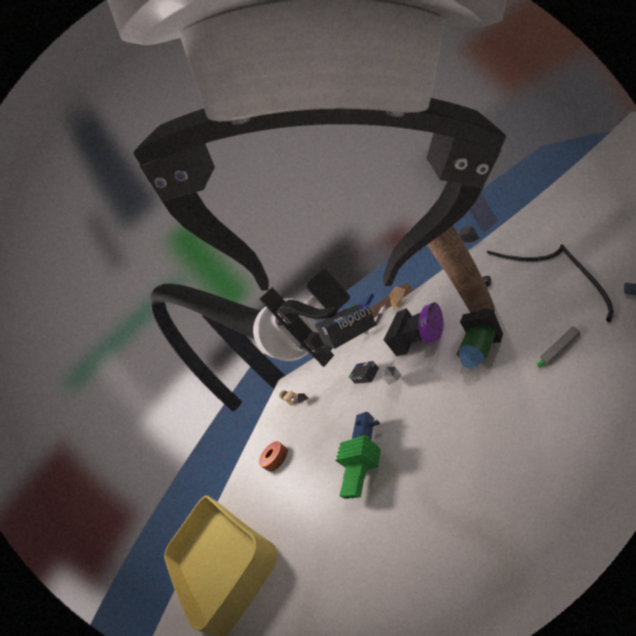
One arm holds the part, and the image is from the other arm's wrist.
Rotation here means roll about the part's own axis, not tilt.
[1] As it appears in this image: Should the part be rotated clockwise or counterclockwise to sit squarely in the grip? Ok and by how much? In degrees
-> 17.0° counterclockwise
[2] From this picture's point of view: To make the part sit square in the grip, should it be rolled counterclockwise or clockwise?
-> counterclockwise
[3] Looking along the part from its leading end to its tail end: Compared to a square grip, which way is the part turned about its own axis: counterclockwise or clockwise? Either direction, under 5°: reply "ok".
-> clockwise
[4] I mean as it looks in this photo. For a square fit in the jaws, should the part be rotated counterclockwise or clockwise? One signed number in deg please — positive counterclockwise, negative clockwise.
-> 17.0
